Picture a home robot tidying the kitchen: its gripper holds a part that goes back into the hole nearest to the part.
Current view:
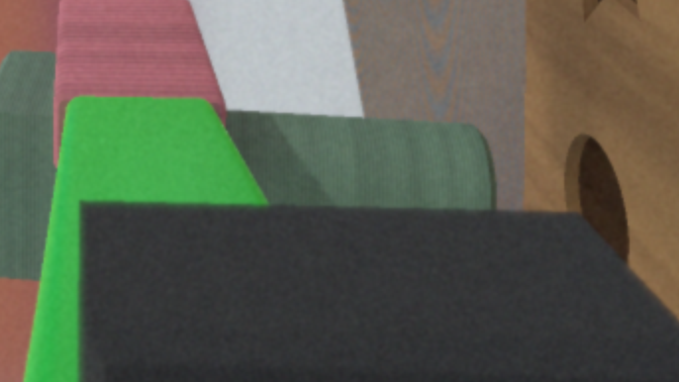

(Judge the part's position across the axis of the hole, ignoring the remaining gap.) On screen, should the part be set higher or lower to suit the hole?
lower

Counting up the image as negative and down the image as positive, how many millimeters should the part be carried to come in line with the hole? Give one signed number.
+2.5 mm

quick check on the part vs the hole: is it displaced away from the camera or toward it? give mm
away from the camera, 4.9 mm

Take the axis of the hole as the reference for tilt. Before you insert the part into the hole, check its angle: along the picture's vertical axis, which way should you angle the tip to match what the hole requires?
Up
